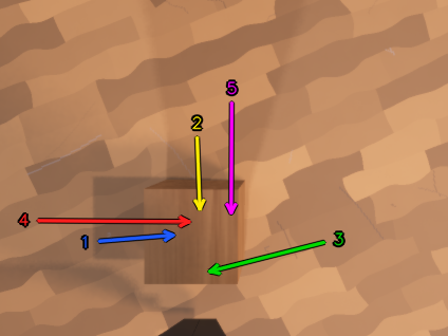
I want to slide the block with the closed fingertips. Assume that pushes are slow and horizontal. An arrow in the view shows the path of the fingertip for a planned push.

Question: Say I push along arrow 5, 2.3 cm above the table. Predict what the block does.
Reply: It slides, and turns clockwise by about 15° (seen from above).
